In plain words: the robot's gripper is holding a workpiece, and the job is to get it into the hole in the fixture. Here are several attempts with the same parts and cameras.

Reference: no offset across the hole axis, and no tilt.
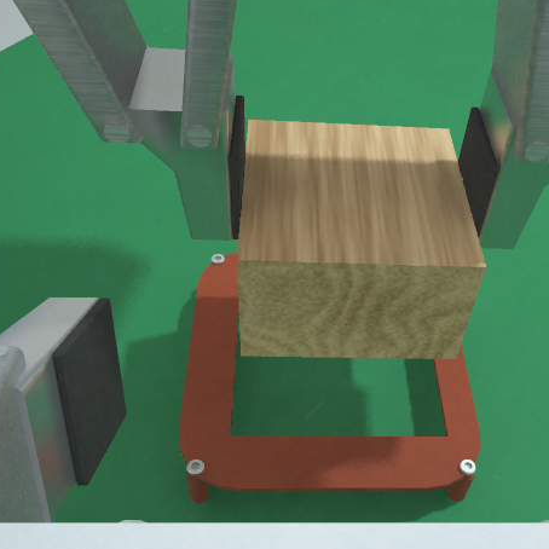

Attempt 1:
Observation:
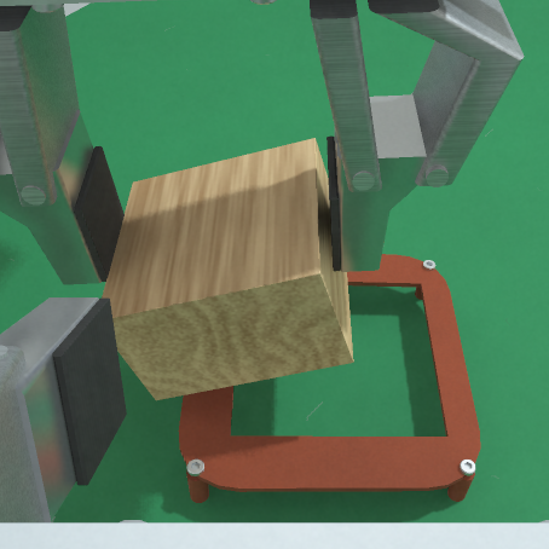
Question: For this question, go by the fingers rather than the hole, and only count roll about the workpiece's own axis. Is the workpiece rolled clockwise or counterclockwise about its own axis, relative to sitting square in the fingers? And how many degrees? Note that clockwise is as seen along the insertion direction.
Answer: 0 degrees
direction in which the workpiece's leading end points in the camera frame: [0.24, 0.65, 0.72]
